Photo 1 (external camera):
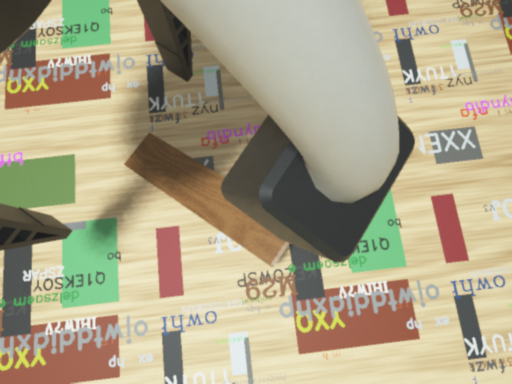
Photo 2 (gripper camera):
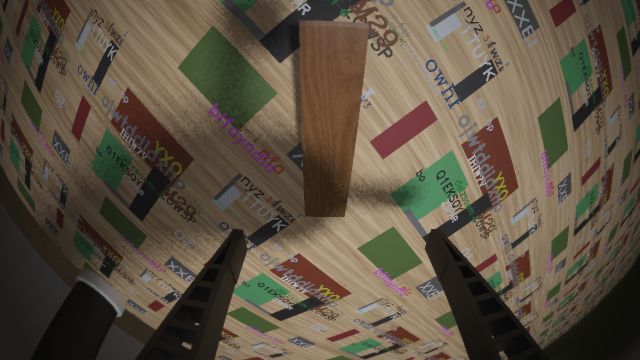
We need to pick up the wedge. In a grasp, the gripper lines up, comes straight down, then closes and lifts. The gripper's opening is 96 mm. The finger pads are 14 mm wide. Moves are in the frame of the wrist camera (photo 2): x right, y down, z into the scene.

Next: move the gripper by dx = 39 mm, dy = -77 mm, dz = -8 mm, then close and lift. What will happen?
A finger hits the wedge on the way in.

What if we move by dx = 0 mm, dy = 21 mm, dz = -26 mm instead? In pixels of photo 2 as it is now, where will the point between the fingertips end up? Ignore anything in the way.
(342, 303)

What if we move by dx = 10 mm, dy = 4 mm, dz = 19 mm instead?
(354, 240)

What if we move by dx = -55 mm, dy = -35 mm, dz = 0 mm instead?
(230, 172)
